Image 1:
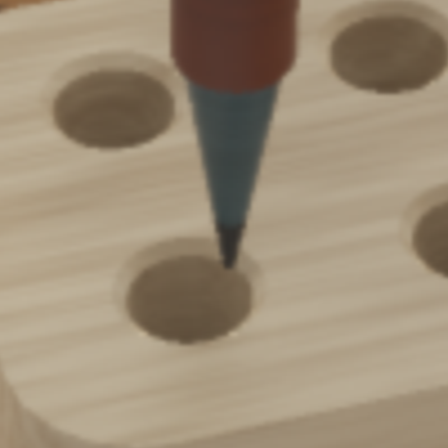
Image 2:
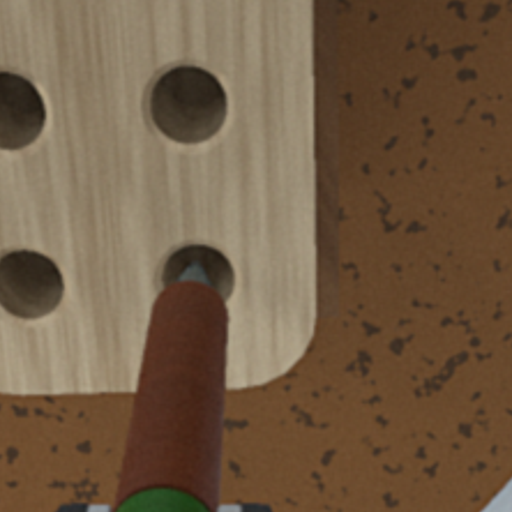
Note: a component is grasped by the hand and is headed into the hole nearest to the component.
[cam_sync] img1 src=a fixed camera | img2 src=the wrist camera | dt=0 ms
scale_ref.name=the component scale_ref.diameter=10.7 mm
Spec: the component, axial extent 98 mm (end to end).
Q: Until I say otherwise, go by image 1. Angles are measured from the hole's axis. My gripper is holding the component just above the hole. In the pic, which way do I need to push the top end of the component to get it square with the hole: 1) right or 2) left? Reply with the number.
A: 2
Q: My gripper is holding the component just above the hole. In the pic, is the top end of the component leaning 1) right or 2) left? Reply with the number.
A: 1
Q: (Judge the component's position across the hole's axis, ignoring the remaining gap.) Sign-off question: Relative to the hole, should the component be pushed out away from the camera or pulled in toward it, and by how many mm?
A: In toward the camera, 0.9 mm
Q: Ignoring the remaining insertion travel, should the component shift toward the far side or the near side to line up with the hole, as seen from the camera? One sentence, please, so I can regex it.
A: It should shift toward the near side.
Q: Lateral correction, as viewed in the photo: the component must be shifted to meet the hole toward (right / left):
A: Left
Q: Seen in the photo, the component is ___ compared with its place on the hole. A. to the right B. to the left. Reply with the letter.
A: A
